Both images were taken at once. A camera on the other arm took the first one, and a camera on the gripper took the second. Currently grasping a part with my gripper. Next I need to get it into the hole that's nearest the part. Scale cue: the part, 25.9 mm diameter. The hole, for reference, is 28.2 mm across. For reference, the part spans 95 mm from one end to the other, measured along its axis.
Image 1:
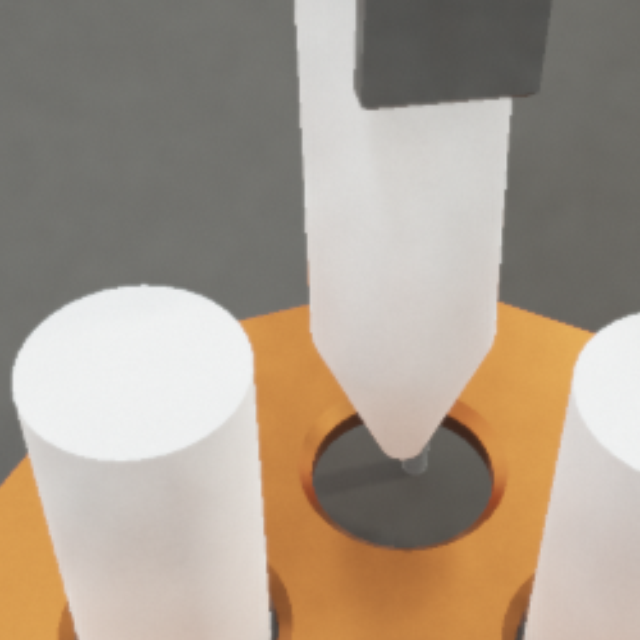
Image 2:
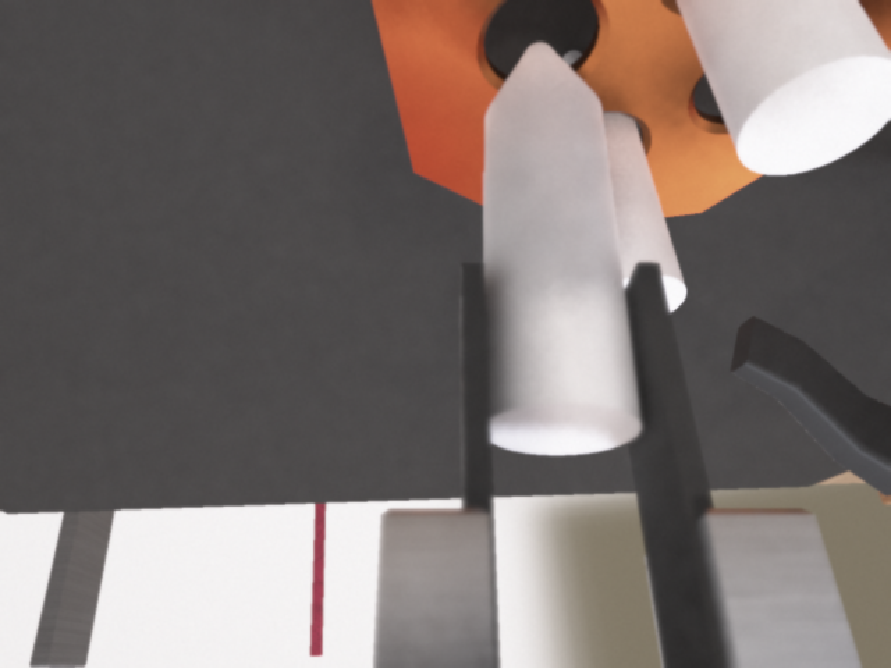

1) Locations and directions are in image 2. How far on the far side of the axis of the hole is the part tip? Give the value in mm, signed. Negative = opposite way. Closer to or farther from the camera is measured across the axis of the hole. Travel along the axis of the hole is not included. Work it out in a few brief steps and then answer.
Image 2: tip at [538, 54], hole at [542, 45]
Image 1: tip at [401, 443], hole at [403, 464]
Let g be the gap along the axis, d the offset away from image 2's camera, and s the offset to the right in image 2
s ≈ -1.3 mm
In image 2 it looks 1.6 mm out along the axis: 0.62 g + 0.79 d + 0.01 s = 1.6
In image 1 it looks 3.0 mm out along the axis: 0.63 g - 0.44 d - 0.64 s = 3.0
Solving: g = 3.1 mm, d = -0.4 mm
Final answer: -0.4
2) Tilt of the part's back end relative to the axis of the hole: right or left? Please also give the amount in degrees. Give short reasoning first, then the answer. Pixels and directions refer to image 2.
Tip at [538, 54]
50 mm back along its center line: [548, 219]
If it were straight, that would be at [574, 218]
The difference has a component of 25.3 px left
At about 5.1 px/mm, that's 25.3 / 5.1 = 5.0 mm
Its back end leans asin(5.0 / 50) = 6° that way, so its tip points right
Final answer: 6 degrees left
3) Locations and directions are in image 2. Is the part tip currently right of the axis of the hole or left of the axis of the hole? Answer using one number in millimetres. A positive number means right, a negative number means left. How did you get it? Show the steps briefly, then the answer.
Tip at [538, 54], hole at [542, 45]
Gap along the axis ≈ 3.2 mm
Pushed straight in, it lands at [536, 45]
Its miss has a component of 5.6 px left
Scale that way ≈ 4.28 px/mm
Offset = 5.6 / 4.28 = 1.3 mm
Final answer: -1.3
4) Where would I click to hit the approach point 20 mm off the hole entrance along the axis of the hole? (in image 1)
[408, 375]
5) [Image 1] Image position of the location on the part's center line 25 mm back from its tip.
[403, 316]
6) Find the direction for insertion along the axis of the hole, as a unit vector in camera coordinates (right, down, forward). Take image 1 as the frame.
[-0.02, 0.70, 0.71]
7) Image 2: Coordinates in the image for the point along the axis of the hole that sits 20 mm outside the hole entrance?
[555, 102]
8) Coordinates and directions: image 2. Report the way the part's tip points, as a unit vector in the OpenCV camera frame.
[0.03, -0.88, 0.47]
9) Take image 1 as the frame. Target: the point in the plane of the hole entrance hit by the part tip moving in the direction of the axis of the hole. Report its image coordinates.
[401, 457]
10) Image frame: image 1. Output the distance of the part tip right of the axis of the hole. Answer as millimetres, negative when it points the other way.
-0.4
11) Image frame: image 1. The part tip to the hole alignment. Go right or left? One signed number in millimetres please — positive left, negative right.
-0.4
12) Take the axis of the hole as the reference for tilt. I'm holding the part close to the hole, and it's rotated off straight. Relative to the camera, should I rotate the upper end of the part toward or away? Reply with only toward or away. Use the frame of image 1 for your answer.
toward
